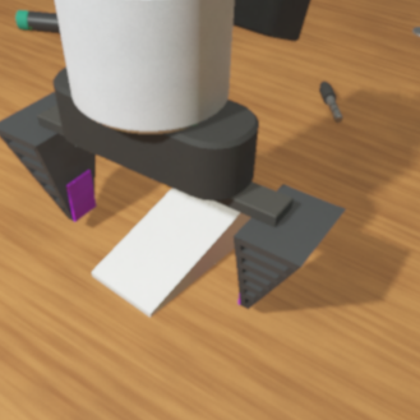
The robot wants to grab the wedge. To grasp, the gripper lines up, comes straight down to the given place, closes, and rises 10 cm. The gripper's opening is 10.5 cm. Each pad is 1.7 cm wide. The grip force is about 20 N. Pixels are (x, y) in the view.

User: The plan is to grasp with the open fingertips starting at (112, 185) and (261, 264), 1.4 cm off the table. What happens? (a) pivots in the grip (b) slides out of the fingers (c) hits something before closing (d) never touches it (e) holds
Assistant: e
